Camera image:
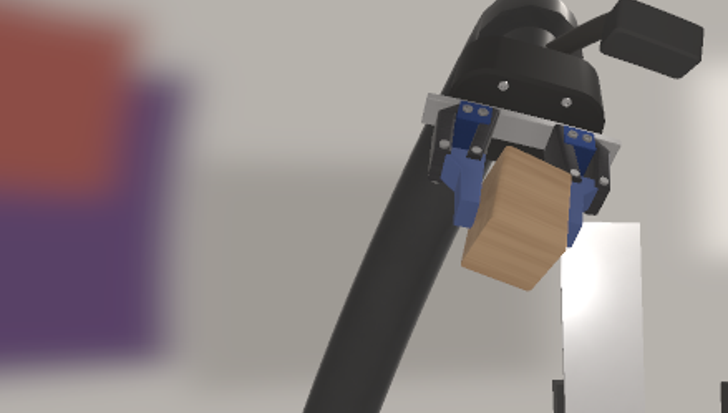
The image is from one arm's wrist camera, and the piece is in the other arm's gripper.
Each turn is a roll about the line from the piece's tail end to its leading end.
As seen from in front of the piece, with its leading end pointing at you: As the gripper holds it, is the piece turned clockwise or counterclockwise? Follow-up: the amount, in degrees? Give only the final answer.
clockwise, 11 degrees
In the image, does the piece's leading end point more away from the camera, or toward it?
toward
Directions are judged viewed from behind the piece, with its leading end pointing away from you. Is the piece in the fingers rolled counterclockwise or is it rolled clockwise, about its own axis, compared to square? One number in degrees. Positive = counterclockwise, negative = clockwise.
11
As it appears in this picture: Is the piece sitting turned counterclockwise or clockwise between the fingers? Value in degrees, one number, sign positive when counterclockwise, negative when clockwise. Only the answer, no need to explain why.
-11
